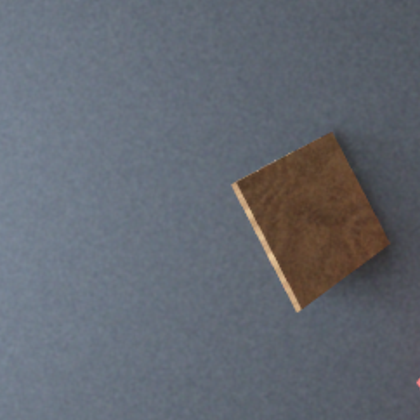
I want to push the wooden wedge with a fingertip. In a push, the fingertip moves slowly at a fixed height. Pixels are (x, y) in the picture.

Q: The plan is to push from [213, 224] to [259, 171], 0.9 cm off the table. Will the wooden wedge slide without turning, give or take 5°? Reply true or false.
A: false
